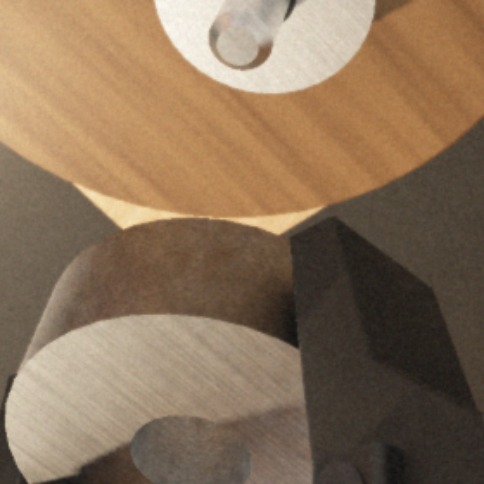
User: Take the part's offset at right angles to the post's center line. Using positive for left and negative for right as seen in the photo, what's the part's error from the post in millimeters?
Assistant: -10.7 mm

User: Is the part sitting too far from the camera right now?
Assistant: Yes

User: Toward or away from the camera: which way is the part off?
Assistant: Away from the camera

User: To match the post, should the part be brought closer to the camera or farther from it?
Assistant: Closer

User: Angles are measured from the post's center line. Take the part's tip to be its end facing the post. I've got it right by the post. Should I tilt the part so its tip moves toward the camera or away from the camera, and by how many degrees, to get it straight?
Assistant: Tip toward the camera, 2°

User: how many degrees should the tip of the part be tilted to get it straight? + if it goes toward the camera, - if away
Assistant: +2°

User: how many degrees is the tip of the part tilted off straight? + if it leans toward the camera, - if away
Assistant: -2°

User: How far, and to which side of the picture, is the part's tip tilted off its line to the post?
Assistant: 5° to the left

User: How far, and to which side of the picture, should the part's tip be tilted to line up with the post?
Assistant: 5° to the right
